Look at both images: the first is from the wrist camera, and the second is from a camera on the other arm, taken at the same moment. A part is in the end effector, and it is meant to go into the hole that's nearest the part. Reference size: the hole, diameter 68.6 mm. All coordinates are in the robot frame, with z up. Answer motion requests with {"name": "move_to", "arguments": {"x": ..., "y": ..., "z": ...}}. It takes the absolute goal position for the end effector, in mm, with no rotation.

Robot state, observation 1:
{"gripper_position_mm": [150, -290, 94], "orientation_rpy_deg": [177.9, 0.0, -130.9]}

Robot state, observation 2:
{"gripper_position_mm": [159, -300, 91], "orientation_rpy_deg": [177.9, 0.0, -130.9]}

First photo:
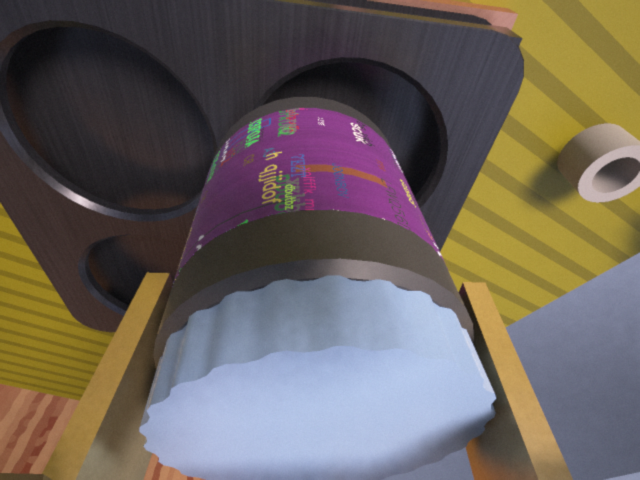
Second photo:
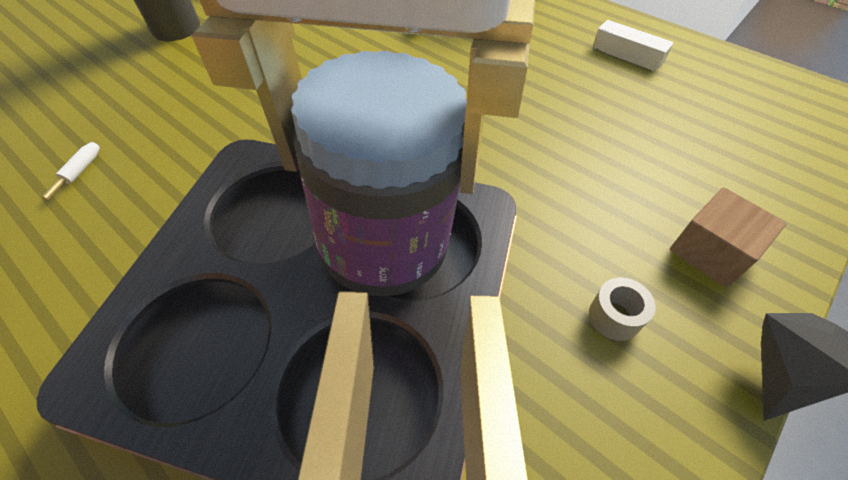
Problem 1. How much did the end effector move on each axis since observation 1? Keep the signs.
[9, -10, -3]
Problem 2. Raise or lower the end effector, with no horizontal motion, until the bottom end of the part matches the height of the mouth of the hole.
{"name": "move_to", "arguments": {"x": 159, "y": -300, "z": 87}}
